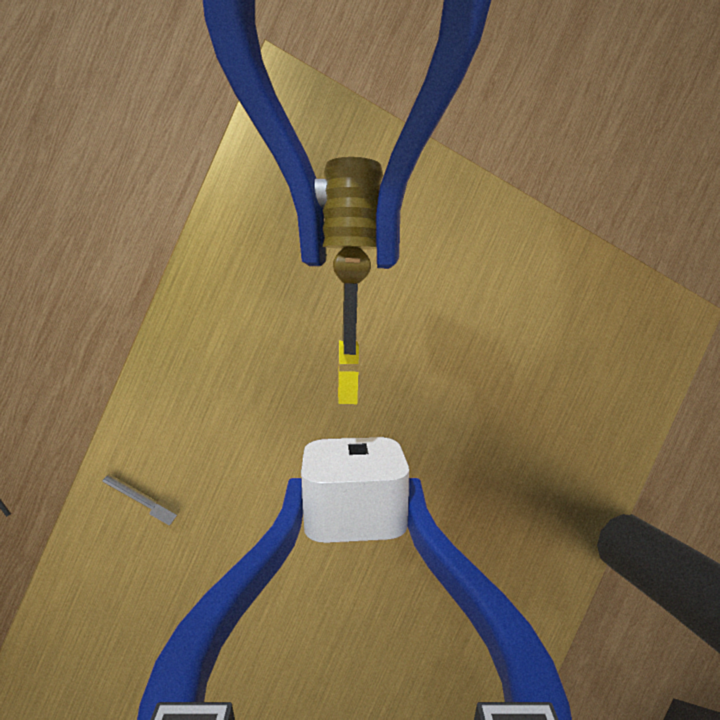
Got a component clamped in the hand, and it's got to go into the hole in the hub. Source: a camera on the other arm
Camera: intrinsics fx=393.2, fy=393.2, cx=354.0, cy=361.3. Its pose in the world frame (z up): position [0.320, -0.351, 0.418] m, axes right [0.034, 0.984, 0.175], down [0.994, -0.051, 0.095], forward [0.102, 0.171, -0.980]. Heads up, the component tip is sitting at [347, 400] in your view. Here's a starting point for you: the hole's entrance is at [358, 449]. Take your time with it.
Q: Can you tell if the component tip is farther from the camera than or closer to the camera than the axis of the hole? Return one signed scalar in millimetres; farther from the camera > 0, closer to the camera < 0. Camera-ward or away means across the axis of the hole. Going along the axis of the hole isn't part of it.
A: -1.4
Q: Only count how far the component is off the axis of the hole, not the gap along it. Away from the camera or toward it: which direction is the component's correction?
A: Away from the camera.
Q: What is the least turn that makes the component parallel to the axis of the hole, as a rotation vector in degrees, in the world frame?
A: [0, 0, 2]
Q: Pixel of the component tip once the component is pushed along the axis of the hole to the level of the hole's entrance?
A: [348, 450]
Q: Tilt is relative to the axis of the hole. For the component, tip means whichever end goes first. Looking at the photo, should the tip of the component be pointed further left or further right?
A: It should be pointed further right.
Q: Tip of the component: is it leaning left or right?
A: Left.
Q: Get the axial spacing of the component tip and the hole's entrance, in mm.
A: 21.9
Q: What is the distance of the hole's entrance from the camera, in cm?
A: 16.7 cm
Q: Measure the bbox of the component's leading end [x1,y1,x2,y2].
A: [338, 396, 356, 404]
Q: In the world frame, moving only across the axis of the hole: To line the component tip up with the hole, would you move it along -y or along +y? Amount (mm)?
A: 4.3 mm +y
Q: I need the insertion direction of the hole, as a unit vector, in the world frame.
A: [0.99, 0.00, -0.14]
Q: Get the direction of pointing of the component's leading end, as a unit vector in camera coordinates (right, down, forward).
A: [-0.03, 0.97, 0.23]
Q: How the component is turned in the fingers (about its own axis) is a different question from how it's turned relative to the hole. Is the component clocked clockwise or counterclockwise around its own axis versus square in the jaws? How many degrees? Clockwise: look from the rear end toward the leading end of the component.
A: 16 deg counterclockwise
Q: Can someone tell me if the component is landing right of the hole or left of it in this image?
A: It's landing left of it.
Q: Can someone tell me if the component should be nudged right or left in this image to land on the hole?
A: It should be nudged right.
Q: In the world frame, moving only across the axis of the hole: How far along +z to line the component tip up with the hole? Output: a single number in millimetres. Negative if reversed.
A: -0.7
